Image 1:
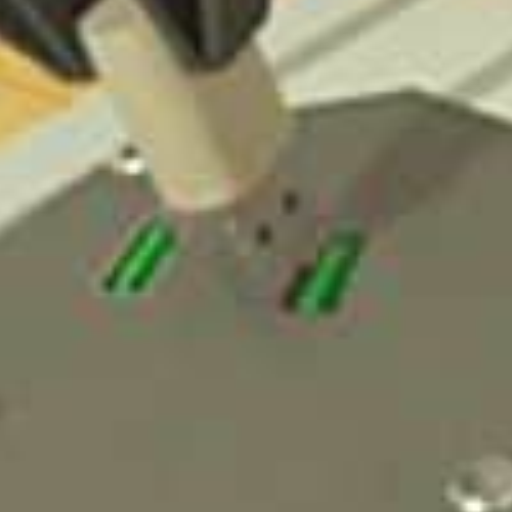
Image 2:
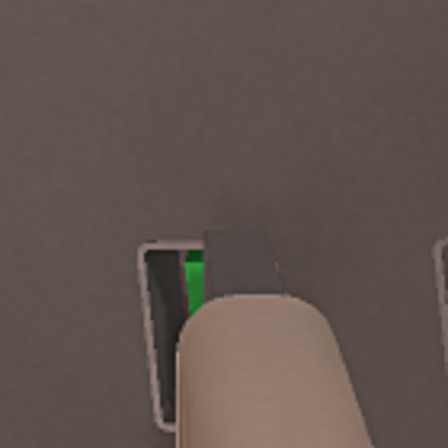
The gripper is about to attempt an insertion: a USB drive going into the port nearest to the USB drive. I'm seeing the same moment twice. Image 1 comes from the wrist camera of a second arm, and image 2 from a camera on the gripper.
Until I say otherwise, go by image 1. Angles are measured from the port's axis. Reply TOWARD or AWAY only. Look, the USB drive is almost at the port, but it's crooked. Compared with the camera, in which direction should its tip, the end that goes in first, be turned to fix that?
AWAY
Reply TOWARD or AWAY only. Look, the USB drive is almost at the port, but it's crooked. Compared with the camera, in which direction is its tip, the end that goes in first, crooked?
TOWARD
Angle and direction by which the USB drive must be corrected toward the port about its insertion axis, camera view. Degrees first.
6° counterclockwise
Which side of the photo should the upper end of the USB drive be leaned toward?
The right.
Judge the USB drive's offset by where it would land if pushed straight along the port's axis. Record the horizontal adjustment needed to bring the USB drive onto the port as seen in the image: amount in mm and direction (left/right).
5 mm right
